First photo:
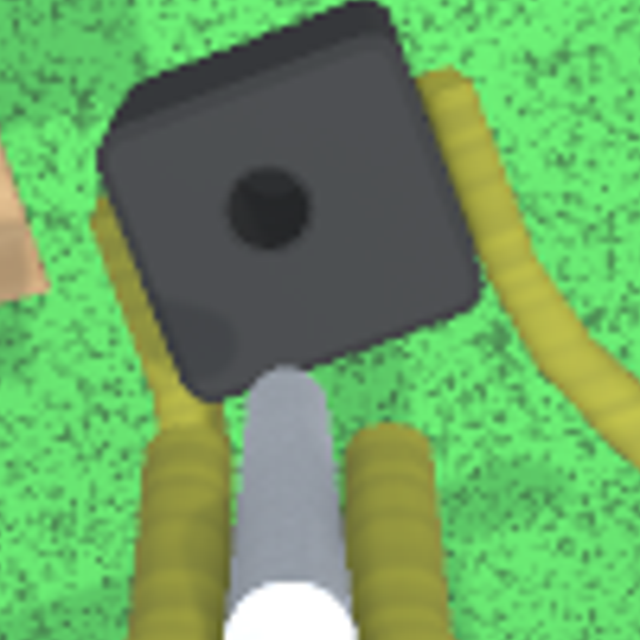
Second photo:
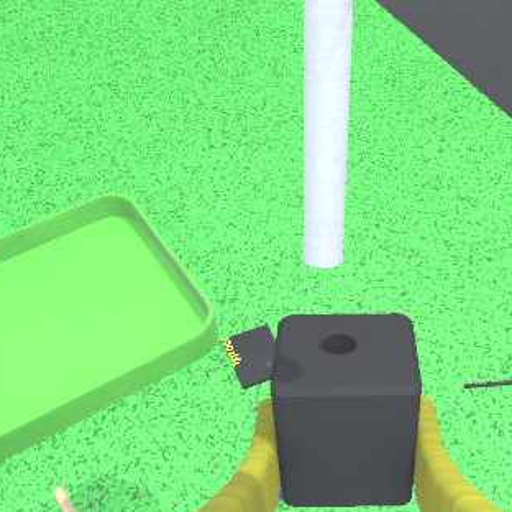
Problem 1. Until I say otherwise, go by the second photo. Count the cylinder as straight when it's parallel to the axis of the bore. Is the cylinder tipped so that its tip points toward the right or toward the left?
Its tip points toward the left.

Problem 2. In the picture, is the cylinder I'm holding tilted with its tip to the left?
Yes

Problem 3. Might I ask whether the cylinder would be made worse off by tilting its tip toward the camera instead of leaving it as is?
Yes

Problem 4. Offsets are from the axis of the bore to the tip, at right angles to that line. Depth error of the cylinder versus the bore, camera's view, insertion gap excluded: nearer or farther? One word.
nearer

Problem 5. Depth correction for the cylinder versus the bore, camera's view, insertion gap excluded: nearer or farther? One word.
farther

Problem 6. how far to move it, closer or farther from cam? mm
farther, 10.0 mm

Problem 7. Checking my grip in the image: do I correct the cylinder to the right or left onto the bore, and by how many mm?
Right, 2.2 mm

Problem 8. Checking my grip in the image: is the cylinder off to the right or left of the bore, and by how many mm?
Left, 2.2 mm

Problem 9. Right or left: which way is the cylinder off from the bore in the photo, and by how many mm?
Left, 2.2 mm
